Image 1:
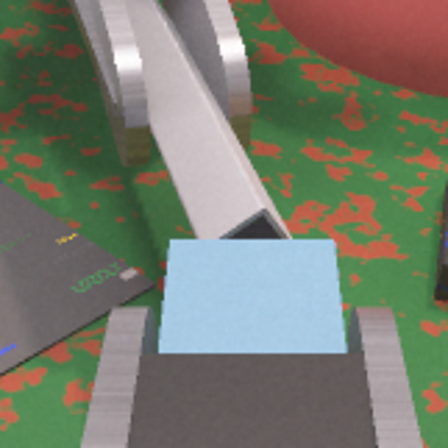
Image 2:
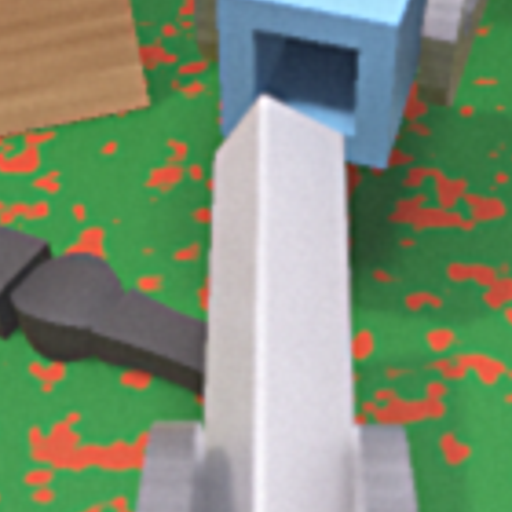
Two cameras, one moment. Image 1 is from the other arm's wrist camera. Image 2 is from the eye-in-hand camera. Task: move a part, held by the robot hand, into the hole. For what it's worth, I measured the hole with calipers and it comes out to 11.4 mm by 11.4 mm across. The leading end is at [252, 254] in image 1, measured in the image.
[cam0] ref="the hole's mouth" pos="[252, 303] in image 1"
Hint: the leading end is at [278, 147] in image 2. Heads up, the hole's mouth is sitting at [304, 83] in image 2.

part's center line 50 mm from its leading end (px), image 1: [174, 93]
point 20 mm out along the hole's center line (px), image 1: [252, 214]
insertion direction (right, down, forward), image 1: [0.04, 0.64, -0.76]
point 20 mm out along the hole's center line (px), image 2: [254, 208]
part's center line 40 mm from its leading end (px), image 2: [278, 470]
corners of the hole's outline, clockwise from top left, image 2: [253, 28], [359, 49], [353, 135], [254, 115]
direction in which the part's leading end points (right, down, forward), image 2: [-0.03, -0.83, 0.55]
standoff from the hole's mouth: 10.6 mm
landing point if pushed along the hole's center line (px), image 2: [304, 83]
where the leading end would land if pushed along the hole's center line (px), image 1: [252, 304]
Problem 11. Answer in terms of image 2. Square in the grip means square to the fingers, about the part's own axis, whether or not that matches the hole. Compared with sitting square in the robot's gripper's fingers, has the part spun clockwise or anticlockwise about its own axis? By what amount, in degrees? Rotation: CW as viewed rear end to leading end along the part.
clockwise, 32 deg
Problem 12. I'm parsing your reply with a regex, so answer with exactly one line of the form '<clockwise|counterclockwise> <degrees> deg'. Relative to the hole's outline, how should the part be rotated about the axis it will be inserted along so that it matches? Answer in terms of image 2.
counterclockwise 32 deg
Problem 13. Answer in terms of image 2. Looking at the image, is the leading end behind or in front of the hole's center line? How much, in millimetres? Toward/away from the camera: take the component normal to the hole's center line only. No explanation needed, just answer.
behind, 0.1 mm
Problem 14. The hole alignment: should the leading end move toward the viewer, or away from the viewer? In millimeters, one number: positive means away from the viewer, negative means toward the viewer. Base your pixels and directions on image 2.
-0.1
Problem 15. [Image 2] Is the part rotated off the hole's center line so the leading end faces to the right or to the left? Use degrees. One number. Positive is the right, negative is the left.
-15
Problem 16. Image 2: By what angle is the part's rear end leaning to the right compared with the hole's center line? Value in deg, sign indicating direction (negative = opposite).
+15
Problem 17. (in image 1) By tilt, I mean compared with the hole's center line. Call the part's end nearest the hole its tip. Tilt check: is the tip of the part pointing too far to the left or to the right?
right
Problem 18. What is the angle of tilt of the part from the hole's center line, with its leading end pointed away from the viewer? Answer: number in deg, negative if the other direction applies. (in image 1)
-2
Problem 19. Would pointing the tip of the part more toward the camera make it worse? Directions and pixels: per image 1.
Yes
